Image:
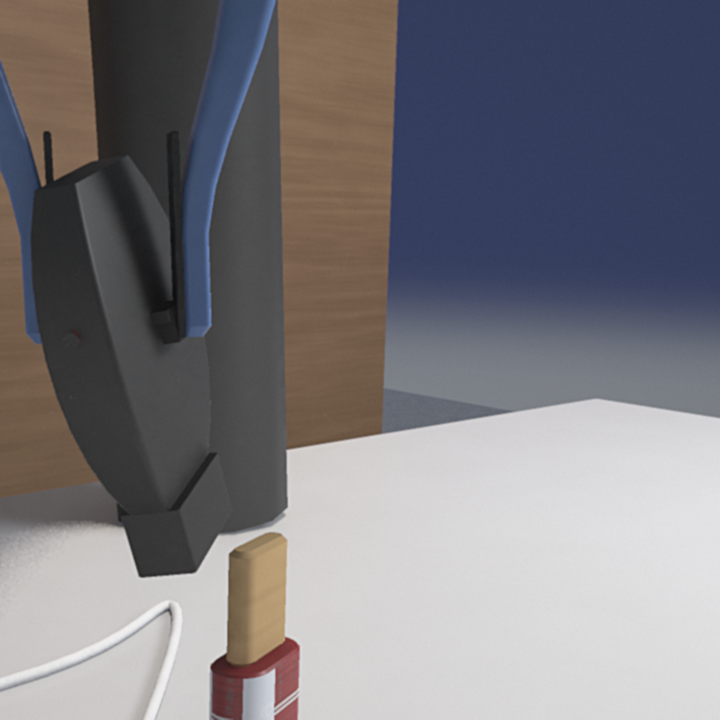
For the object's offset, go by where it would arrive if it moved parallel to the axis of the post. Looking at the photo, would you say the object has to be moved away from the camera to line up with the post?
Yes
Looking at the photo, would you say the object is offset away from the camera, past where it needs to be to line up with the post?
No
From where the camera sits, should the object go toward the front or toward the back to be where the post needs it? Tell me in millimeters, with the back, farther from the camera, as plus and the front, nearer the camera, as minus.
+22.5 mm
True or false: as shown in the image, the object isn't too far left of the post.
False
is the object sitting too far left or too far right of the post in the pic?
too far left
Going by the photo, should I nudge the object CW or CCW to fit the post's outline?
Nudge it 13° CW.
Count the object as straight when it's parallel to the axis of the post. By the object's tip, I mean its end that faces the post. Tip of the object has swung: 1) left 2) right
2
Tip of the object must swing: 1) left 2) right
1
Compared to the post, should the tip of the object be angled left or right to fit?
Left.
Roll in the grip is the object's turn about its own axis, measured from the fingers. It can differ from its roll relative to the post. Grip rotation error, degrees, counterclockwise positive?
-25°
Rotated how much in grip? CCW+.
-25°
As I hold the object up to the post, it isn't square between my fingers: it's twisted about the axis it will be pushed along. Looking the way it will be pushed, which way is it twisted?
Clockwise
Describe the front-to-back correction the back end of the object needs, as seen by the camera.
Leaning away from the camera
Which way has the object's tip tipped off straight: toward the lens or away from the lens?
Away from the lens, by 10°.
